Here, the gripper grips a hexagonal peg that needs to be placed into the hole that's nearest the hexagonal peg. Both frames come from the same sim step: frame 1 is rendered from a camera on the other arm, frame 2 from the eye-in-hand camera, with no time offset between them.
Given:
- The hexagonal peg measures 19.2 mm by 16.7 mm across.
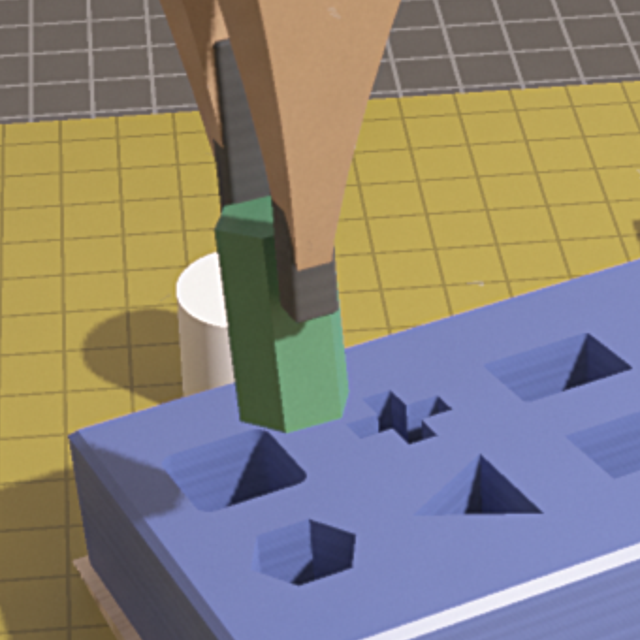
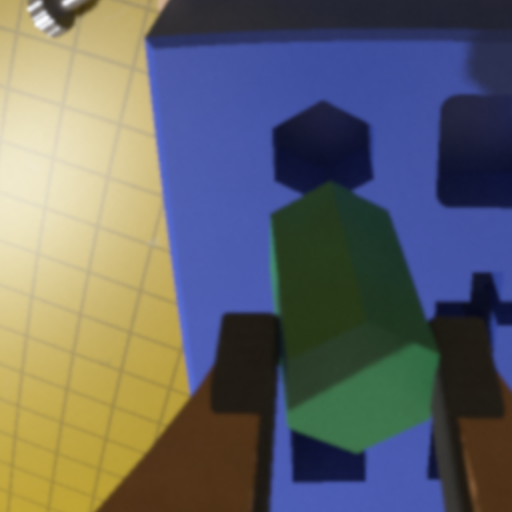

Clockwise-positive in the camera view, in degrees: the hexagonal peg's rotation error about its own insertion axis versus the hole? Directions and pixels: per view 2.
2.5°
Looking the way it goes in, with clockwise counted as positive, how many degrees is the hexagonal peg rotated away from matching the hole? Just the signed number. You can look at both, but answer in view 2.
+2.5
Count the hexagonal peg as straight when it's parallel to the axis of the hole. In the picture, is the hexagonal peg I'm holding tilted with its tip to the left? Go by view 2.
Yes
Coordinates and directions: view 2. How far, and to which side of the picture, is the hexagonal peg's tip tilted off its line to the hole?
5.4° to the left
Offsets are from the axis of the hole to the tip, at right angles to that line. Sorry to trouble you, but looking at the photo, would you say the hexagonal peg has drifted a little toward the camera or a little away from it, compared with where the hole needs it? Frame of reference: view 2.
away
